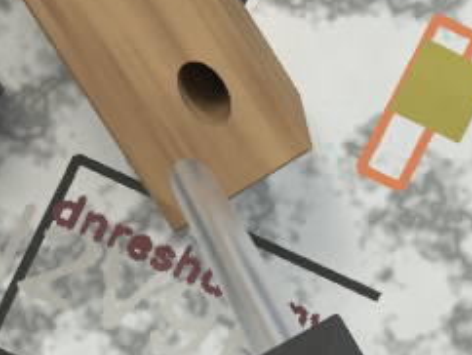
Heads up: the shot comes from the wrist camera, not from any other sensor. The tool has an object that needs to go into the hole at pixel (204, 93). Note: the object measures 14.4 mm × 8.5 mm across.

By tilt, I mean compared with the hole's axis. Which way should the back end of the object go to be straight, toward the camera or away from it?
Toward the camera, by 8°.
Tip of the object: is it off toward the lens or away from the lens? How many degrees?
Toward the lens, 8°
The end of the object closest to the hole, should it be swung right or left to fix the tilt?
It should be swung right.
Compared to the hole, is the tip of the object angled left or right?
Left.
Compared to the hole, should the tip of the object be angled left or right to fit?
Right.
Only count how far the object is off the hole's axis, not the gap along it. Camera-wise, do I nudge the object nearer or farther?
nearer
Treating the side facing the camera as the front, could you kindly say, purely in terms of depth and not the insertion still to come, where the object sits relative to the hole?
Behind it
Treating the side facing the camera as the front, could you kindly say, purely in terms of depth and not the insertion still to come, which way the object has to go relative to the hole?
Toward the front
